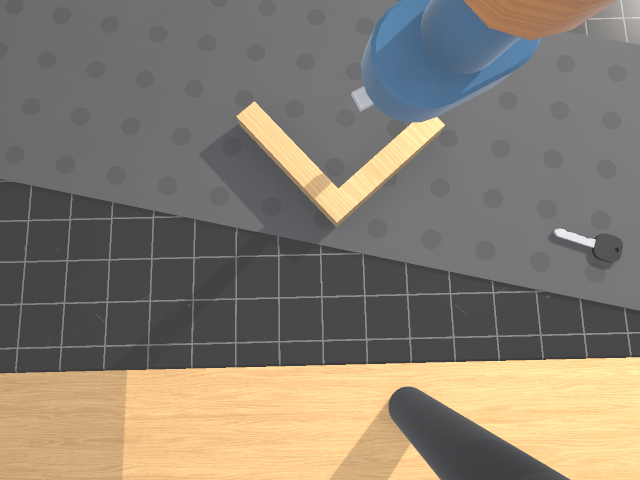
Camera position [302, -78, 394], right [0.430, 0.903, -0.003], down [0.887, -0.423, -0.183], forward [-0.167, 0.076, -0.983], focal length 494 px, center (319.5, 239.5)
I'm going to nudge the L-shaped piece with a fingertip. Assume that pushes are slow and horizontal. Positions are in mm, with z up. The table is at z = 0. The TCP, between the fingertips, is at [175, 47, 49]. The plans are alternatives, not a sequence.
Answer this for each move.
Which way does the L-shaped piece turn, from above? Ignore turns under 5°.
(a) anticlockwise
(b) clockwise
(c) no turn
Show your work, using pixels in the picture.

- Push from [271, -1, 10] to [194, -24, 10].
Center of mass: [338, 162]
Path: [394, 252] to [324, 180]
Looking along the push, its line passes 19 mm left of the center of mass.
Pushing on the left turns it clockwise.
Answer: b

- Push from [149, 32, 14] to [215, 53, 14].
Center of mass: [338, 162]
Path: [362, 102] to [421, 161]
Looking along the push, its line passes 48 mm left of the center of mass.
Pushing on the left turns it clockwise.
Answer: b

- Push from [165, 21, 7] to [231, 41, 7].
Center of mass: [338, 162]
Path: [358, 128] to [416, 187]
Looking along the push, its line passes 33 mm left of the center of mass.
Pushing on the left turns it clockwise.
Answer: b
